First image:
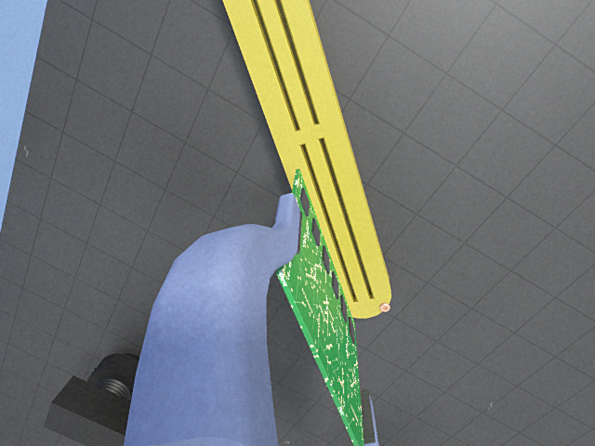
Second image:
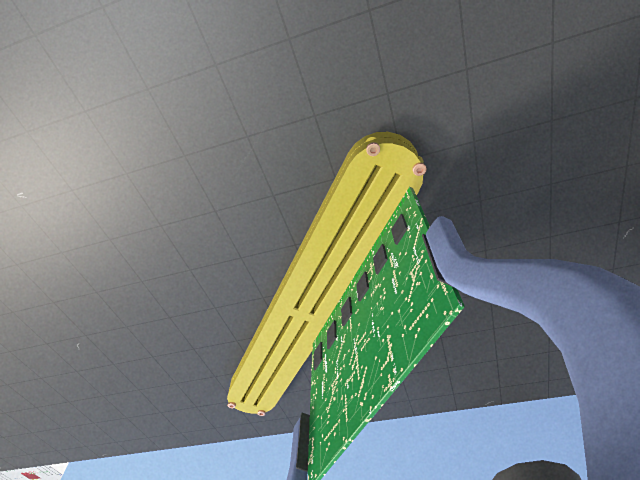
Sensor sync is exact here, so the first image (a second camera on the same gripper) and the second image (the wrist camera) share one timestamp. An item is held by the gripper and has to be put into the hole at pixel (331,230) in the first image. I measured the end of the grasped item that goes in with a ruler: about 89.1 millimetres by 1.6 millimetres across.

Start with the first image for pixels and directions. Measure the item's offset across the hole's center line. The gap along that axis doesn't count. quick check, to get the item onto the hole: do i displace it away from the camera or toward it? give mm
toward the camera, 4 mm
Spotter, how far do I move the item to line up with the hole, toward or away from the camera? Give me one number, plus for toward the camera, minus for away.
+4 mm
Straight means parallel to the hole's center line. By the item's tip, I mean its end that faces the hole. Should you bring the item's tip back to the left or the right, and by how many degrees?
The right, 3°
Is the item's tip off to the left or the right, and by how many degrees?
The left, 3°
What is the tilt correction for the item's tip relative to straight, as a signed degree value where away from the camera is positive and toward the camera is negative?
+5°
